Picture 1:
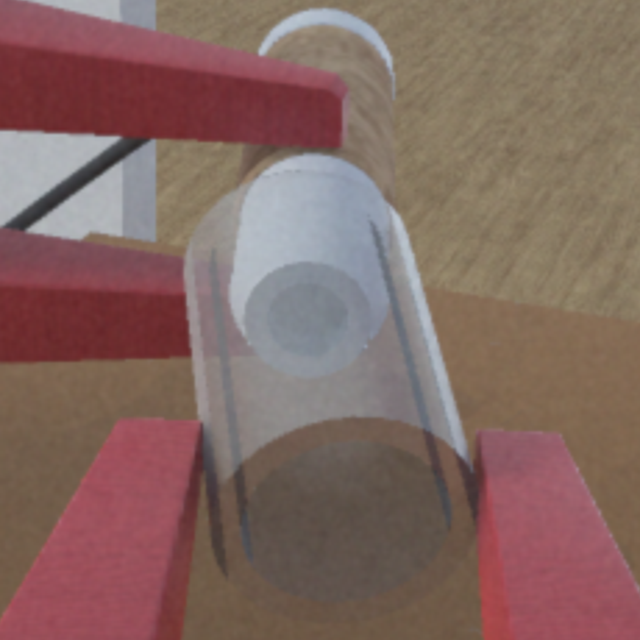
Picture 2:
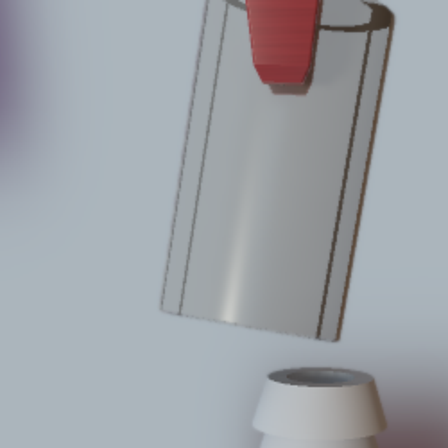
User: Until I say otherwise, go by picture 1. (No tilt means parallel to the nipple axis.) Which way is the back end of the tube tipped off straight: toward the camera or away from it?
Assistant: The back end is tipped away from the camera.
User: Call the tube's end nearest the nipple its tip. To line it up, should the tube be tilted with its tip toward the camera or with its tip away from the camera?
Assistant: Tilt it 9° with its tip away from the camera.
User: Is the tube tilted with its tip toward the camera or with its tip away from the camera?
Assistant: It's tilted 9° with its tip toward the camera.
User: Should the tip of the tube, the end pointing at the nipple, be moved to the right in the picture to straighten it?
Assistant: Yes
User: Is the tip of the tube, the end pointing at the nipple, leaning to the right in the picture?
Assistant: No
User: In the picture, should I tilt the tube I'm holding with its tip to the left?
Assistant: No
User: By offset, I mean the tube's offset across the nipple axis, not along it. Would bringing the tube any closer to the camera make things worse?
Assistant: Yes
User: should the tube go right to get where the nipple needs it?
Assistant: yes
